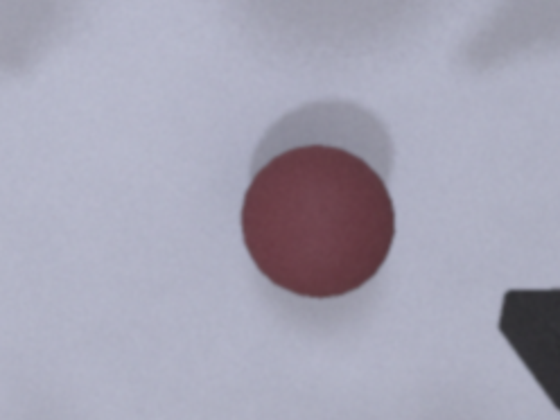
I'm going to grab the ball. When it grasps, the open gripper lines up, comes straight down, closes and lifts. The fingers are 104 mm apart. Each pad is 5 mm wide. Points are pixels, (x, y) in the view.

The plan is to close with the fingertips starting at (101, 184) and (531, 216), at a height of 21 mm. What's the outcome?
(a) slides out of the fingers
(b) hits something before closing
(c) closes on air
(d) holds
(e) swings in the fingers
d
